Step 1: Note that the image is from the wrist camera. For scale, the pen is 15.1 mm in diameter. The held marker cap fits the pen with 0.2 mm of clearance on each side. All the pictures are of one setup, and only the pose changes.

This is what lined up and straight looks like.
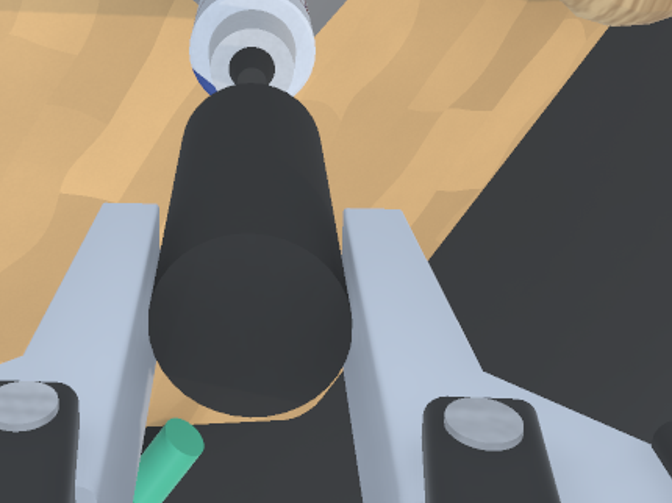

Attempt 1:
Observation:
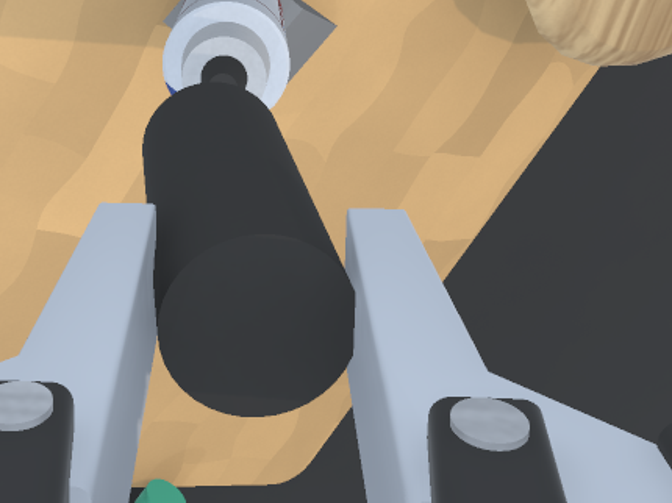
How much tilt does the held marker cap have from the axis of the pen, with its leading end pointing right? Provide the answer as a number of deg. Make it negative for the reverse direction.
-8
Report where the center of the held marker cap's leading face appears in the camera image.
(211, 147)
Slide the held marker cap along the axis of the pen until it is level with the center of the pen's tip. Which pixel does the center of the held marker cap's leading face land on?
(218, 99)
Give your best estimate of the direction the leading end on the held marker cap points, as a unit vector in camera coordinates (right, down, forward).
[-0.06, -0.25, 0.97]

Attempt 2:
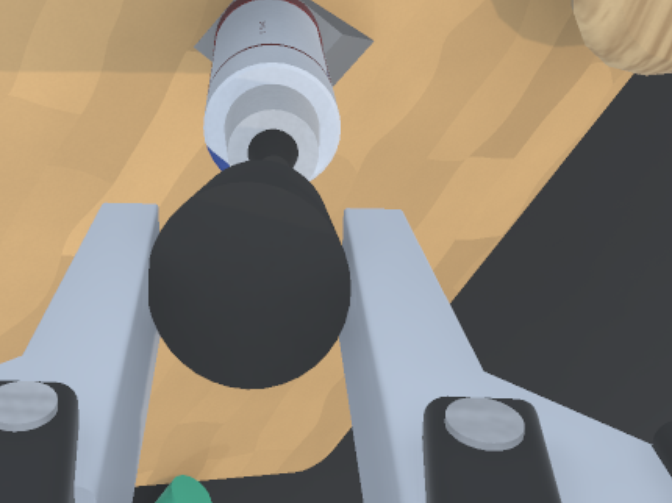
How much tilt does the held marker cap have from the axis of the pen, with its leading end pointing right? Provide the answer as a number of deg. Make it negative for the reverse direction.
+1
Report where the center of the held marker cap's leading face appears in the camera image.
(259, 229)
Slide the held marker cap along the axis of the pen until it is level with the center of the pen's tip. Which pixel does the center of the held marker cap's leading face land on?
(259, 185)
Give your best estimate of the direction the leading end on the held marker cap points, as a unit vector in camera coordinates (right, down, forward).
[0.11, 0.08, 0.99]

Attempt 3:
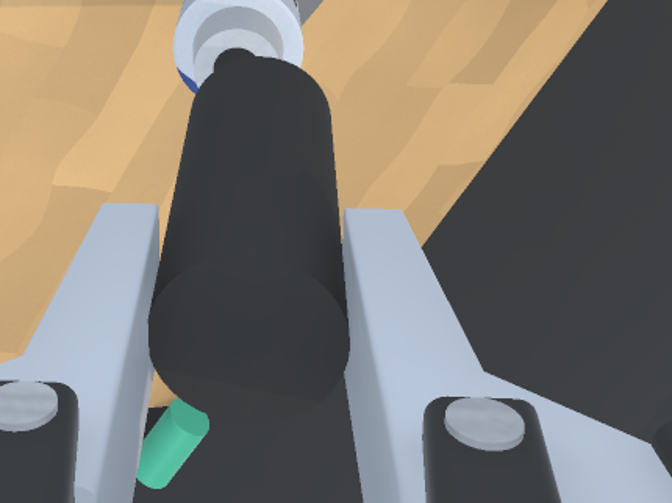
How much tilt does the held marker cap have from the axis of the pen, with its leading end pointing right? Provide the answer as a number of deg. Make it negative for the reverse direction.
+2
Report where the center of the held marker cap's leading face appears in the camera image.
(260, 120)
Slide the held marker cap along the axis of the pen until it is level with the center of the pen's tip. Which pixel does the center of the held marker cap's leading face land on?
(259, 61)
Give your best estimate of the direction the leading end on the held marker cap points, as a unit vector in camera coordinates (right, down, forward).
[0.11, -0.36, 0.93]

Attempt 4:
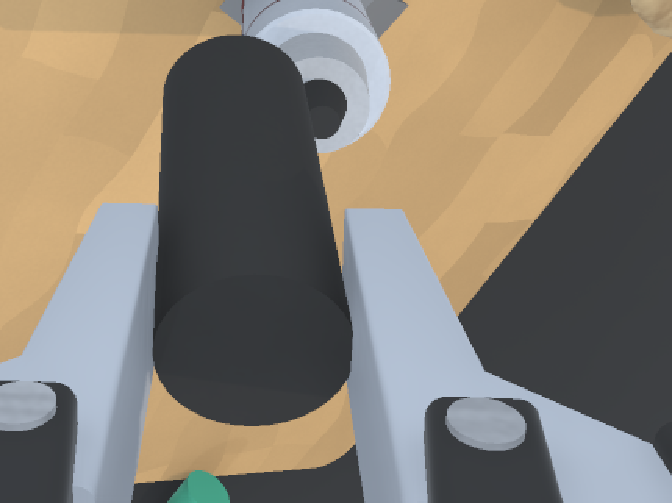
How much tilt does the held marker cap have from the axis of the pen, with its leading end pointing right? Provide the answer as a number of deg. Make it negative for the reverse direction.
-2
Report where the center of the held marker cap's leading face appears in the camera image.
(233, 96)
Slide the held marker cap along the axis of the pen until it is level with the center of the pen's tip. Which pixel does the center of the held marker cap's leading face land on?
(233, 91)
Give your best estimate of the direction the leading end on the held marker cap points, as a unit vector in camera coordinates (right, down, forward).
[0.01, -0.46, 0.89]

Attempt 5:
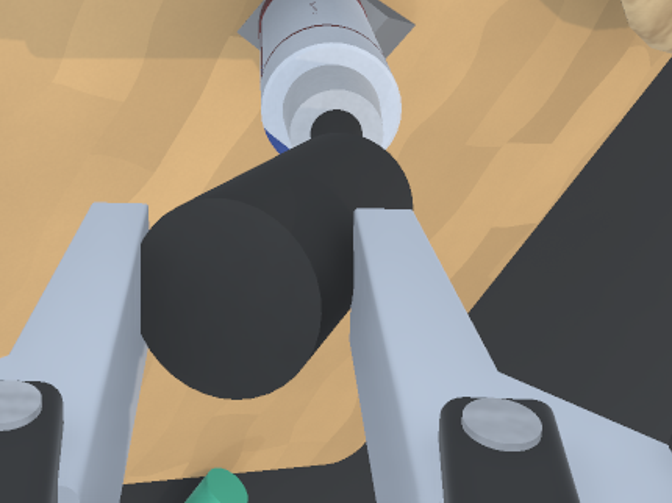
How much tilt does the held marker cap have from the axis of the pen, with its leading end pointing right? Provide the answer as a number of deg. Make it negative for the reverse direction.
+16
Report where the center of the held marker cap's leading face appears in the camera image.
(342, 202)
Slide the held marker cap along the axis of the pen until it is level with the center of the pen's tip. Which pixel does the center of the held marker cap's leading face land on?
(334, 162)
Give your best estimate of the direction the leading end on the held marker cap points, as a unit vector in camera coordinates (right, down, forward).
[0.39, -0.04, 0.92]

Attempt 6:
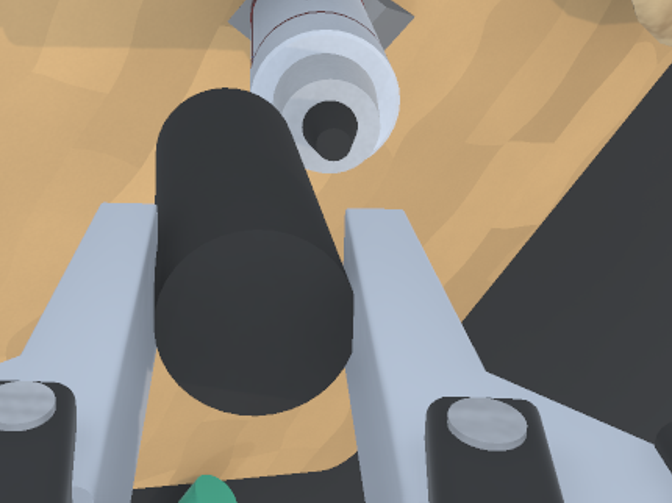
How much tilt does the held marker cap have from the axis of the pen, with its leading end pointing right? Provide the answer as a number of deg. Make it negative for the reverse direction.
-5
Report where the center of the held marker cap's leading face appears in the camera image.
(224, 153)
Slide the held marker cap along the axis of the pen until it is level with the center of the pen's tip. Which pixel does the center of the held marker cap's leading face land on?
(225, 147)
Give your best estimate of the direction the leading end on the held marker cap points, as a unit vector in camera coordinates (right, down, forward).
[-0.01, -0.23, 0.97]

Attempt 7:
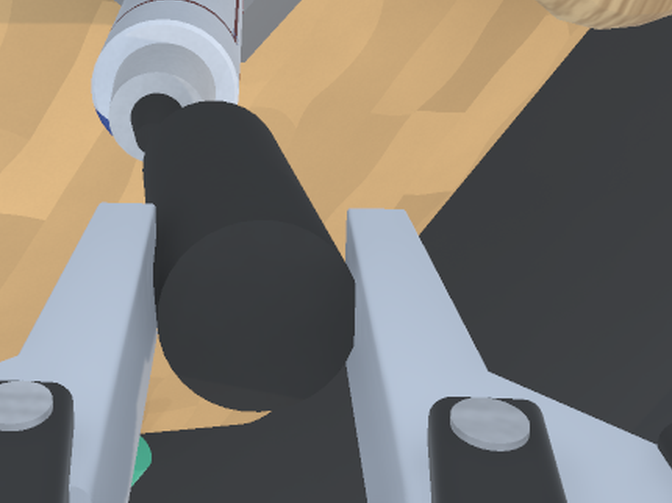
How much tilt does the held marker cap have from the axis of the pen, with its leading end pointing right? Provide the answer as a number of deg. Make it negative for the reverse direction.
-6
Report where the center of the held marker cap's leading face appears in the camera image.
(211, 167)
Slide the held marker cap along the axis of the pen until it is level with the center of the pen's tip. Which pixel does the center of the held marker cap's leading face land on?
(212, 161)
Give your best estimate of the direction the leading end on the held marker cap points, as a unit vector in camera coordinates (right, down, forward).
[-0.05, -0.17, 0.98]
